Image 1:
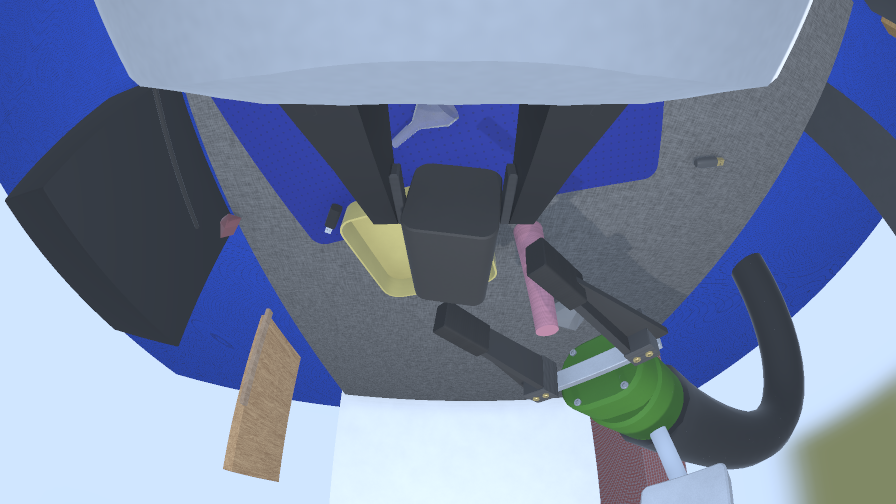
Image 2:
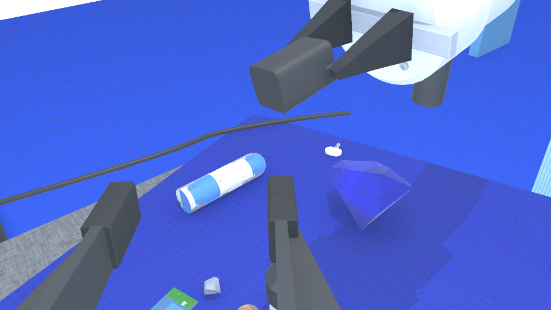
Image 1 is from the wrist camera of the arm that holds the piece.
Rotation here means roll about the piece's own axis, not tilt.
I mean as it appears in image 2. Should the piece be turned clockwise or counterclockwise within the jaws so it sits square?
clockwise
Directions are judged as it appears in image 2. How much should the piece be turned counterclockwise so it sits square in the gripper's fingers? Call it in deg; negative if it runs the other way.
-8.1
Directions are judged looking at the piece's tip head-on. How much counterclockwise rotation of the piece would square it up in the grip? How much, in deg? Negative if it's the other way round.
-8.1
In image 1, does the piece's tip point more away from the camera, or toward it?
away
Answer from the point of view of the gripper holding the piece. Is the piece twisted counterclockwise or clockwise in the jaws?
clockwise
